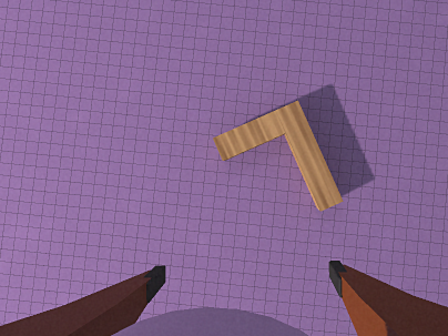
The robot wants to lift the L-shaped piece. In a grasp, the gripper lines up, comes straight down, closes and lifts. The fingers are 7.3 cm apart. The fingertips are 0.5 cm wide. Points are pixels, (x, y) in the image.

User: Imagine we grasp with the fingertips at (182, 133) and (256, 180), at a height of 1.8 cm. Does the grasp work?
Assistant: No
